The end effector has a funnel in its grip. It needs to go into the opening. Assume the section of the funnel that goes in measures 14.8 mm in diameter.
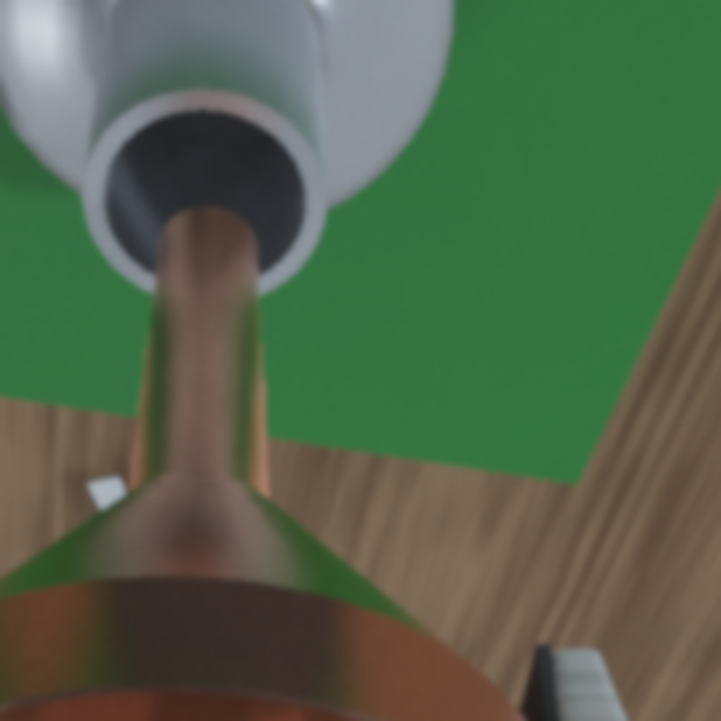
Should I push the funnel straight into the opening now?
Yes. It's lined up and straight, so push it straight in.
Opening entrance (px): [204, 204]
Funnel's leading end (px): [208, 249]
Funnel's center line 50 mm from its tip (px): [196, 545]
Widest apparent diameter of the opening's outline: 204 px
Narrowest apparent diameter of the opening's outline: 179 px
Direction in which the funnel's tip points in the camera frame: [0.00, -0.79, 0.62]

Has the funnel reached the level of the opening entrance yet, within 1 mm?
No
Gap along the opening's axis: 4.6 mm
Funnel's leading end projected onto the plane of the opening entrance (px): [209, 227]
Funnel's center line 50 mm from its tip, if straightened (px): [195, 546]
